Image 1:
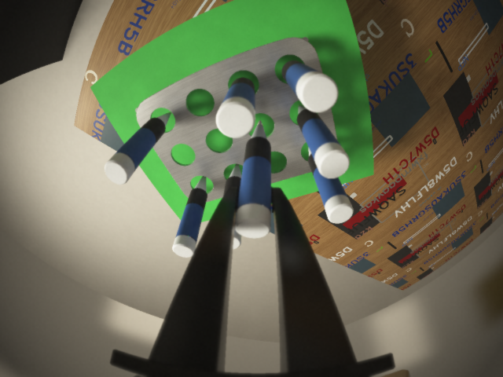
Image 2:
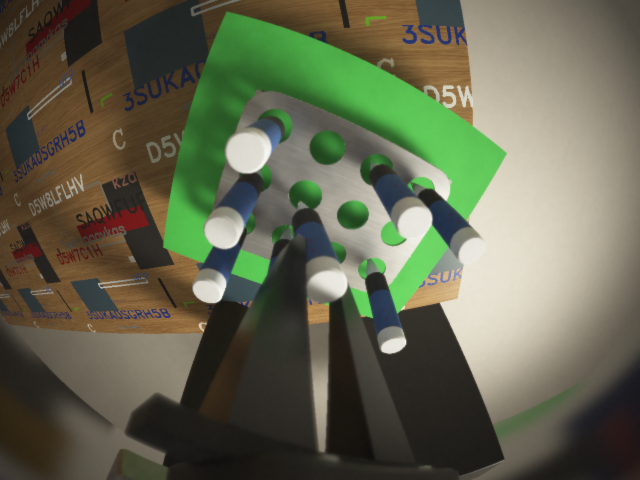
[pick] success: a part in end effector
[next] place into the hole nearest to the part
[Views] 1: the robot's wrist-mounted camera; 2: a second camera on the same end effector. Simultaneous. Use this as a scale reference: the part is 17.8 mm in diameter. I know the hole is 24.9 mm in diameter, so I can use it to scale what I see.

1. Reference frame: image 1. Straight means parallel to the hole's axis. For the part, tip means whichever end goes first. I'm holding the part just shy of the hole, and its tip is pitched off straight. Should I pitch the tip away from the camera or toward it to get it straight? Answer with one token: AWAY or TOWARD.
AWAY
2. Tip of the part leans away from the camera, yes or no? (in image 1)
No
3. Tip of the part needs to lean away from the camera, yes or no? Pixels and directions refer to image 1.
Yes
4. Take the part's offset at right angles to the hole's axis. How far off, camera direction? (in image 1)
5.6 mm too close to the camera.
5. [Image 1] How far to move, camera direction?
5.6 mm away from the camera.
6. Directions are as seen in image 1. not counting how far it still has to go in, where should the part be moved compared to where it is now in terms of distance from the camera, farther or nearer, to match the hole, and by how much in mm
farther, 5.6 mm
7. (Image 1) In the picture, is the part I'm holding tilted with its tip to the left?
No
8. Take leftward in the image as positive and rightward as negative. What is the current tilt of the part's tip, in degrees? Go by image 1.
-4°
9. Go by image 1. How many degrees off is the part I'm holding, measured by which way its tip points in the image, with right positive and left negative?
4°
